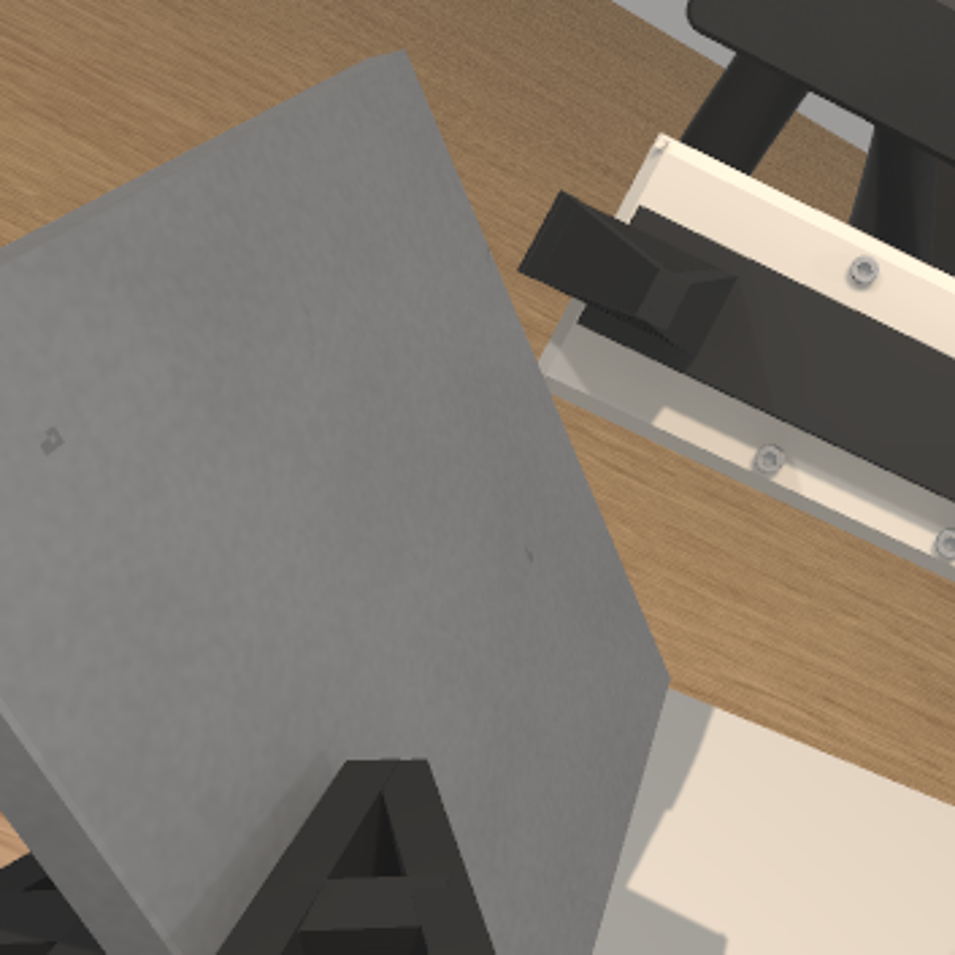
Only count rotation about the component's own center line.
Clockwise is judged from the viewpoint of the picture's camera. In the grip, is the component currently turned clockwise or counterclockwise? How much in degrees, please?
13.8° counterclockwise
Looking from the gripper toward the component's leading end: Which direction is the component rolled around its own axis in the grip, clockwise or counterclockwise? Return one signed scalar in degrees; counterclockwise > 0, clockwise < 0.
13.8
